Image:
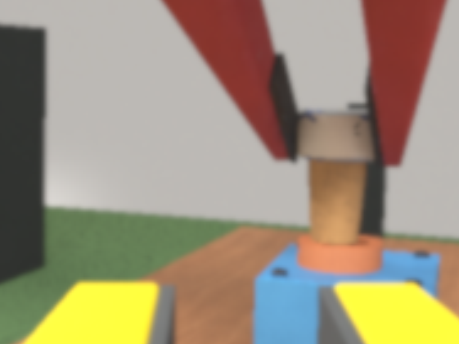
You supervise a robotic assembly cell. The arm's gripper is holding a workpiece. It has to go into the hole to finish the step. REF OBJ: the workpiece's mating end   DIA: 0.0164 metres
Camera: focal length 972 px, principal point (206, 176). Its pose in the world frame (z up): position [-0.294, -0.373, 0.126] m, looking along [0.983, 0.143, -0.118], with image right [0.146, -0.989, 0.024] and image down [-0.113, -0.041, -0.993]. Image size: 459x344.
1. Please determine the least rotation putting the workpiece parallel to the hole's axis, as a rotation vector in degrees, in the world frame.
[0, 0, 0]
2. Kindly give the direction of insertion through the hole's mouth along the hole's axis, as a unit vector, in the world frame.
[0.00, 0.00, -1.00]
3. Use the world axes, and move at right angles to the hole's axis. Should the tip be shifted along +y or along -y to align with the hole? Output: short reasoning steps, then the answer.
Move right ≈ 1.9 mm, along [0.01, -1.00, 0.00]
Move to the far side ≈ -0.2 mm, along [1.00, 0.01, 0.00]
y: 1.9 × -1.0 + -0.2 × 0.01 = -1.9 mm
Answer: -y
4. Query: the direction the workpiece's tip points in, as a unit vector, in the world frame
[0.00, 0.00, -1.00]
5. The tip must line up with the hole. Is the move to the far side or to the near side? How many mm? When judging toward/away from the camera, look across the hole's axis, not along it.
Unclear from this view: probably between 13.0 mm to the near side and 5.0 mm to the far side. I'd look again from closer, or from another side.
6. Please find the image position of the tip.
(334, 239)
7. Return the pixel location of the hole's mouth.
(340, 240)
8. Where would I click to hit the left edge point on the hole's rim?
(312, 239)
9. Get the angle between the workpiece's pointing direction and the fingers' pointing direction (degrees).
53°
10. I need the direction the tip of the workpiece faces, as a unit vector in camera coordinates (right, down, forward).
[-0.02, 0.99, 0.12]
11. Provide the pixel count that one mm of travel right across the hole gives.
3.4
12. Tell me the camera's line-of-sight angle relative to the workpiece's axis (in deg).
80°
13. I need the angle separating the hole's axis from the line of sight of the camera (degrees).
80°
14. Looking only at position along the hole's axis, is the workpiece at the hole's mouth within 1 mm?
Yes
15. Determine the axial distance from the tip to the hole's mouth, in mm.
0.1 mm
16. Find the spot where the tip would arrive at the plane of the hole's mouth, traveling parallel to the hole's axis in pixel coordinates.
(333, 240)
